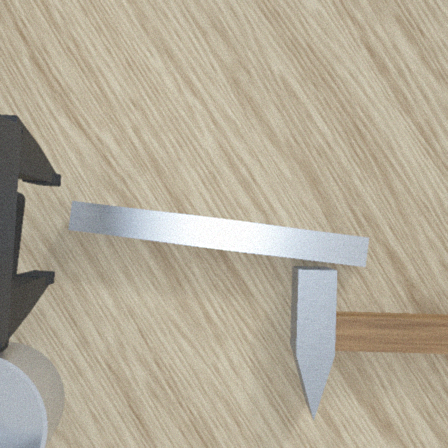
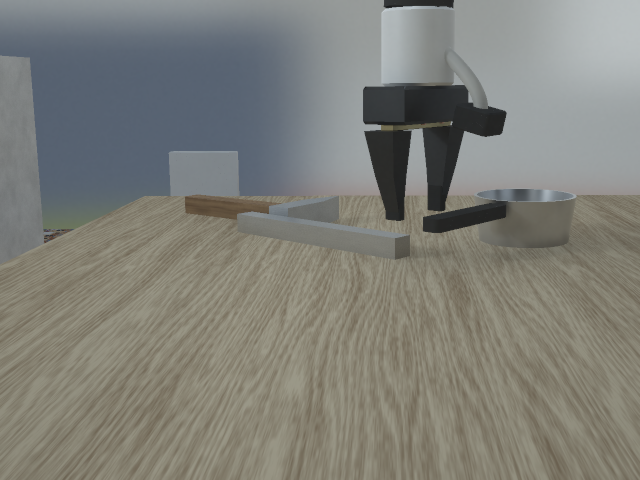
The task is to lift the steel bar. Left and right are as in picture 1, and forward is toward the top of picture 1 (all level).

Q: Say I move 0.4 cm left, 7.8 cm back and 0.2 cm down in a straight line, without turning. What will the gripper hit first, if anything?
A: The pan
